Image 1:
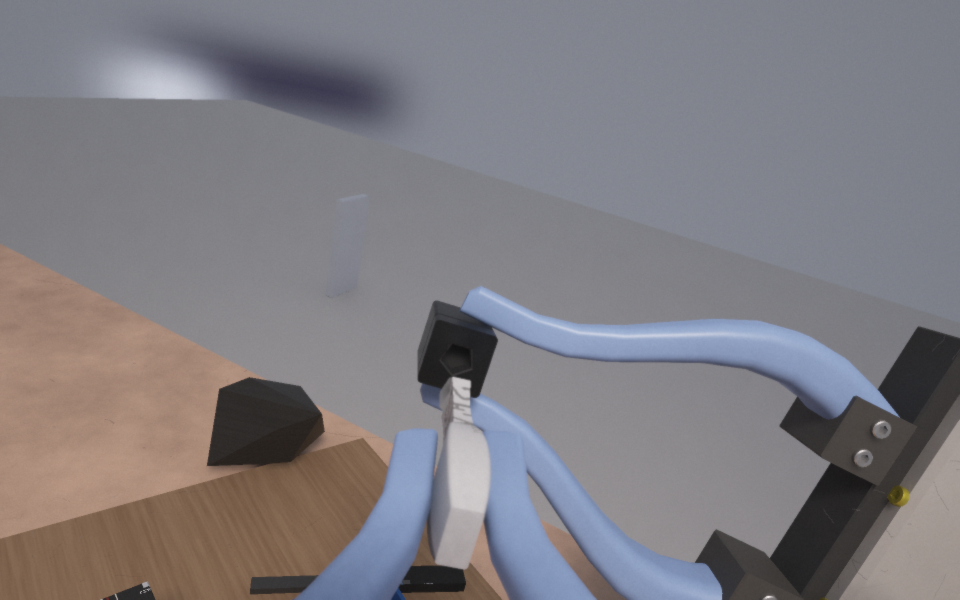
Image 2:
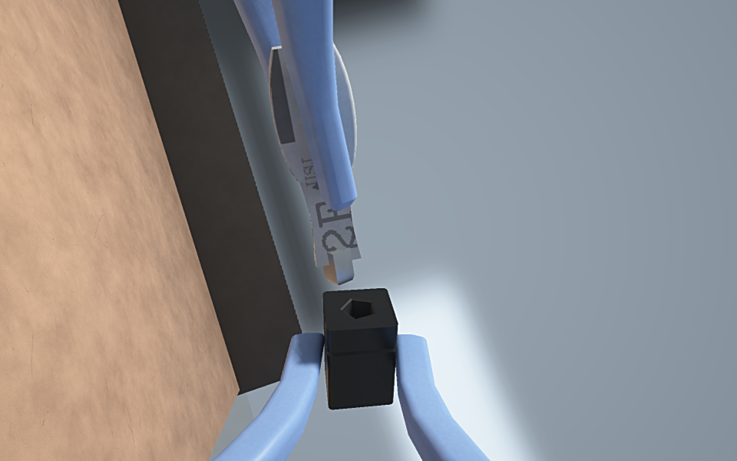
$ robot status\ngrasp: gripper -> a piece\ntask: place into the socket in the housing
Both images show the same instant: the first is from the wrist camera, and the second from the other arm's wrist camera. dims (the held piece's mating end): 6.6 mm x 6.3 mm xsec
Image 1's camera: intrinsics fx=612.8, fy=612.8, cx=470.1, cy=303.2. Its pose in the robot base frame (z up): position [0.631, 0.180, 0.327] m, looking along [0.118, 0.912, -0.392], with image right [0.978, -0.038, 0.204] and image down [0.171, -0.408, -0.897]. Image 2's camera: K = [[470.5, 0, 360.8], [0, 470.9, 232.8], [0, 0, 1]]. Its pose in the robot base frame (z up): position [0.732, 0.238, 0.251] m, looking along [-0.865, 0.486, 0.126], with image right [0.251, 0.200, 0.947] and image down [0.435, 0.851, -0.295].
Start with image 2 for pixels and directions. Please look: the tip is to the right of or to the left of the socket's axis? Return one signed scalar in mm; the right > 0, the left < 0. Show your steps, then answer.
Tip at (340, 278), socket at (358, 307)
Gap along the axis ≈ 8.4 mm
Pushed straight in, it lands at (341, 309)
Its miss has a component of 17.8 px to the left
Scale that way ≈ 4.39 px/mm
Offset = 17.8 / 4.39 = 4.1 mm
=> -4.1

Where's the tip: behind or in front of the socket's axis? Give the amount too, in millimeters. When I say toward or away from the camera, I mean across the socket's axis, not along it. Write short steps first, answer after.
Image 2: tip at (340, 278), socket at (358, 307)
Image 1: tip at (455, 388), socket at (457, 359)
Let g be the gap along the axis, d the offset away from image 2's camera, and s the offset to the right in image 2
s ≈ -4.1 mm
In image 2 it looks 6.4 mm out along the axis: 0.81 g + 0.58 d + 0.01 s = 6.4
In image 1 it looks -1.8 mm across the axis (right is positive): -0.81 d + 0.59 s = -1.8
Solving: g = 8.5 mm, d = -0.8 mm
=> 0.8 mm in front

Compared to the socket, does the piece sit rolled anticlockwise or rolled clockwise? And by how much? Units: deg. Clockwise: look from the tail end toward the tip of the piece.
4 deg anticlockwise

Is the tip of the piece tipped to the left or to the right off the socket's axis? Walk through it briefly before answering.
Tip at (340, 278)
10 mm back along its center line: (334, 238)
If it were straight, that would be at (340, 237)
The difference has a component of 6.6 px to the left
At about 4.78 px/mm, that's 6.6 / 4.78 = 1.4 mm
Its tail end leans asin(1.4 / 10) = 8° that way, so its tip points to the right
=> right
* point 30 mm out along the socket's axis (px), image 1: (467, 406)
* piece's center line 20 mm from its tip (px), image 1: (456, 436)
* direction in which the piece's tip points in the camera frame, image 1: [-0.03, -0.32, 0.95]
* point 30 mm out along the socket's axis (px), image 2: (360, 184)
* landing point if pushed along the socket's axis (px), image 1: (453, 376)

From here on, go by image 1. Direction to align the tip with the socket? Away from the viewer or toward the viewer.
toward
